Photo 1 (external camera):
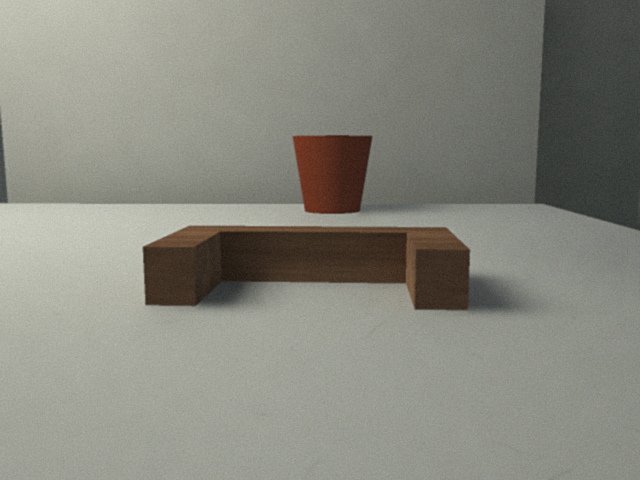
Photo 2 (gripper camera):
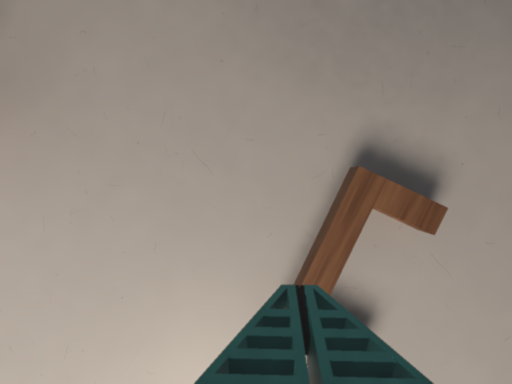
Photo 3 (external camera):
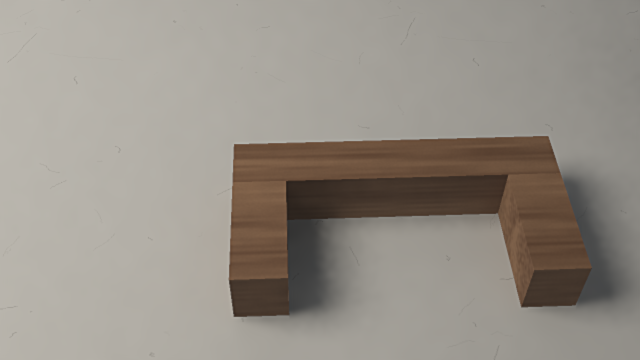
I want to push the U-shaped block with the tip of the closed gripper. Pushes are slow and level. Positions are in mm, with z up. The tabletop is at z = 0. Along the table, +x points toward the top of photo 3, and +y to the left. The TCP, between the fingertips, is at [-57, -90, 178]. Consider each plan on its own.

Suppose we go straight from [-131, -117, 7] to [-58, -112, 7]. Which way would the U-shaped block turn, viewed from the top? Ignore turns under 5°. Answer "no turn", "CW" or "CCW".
CCW

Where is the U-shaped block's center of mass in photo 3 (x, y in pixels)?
[396, 204]

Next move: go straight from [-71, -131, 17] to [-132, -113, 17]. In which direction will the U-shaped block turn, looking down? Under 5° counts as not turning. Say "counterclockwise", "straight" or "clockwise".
clockwise

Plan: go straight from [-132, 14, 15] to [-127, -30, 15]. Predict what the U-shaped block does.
It slides along with almost no turn.

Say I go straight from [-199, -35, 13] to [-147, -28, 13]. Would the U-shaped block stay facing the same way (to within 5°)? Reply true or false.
false

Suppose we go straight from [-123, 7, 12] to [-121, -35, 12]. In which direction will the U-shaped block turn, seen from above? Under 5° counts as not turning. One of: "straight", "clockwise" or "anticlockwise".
straight
